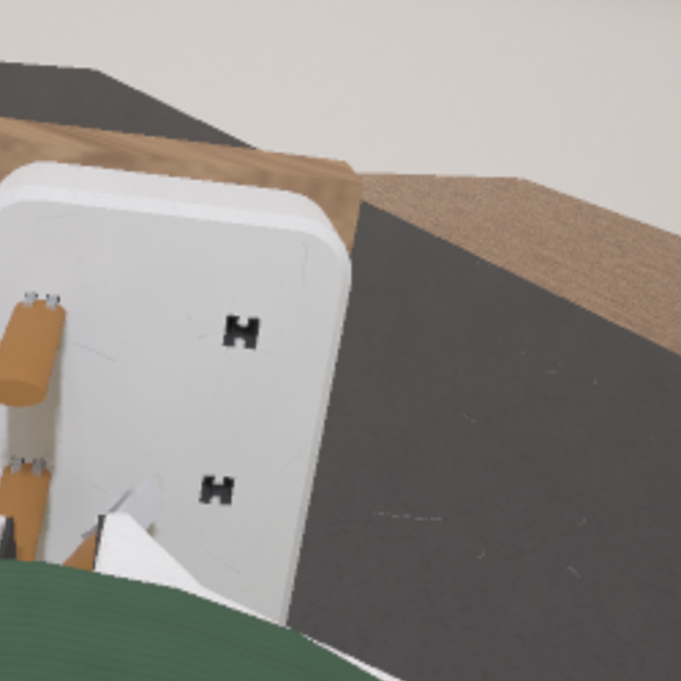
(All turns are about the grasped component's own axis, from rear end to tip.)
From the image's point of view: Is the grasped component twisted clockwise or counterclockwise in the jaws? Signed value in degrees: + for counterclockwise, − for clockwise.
25
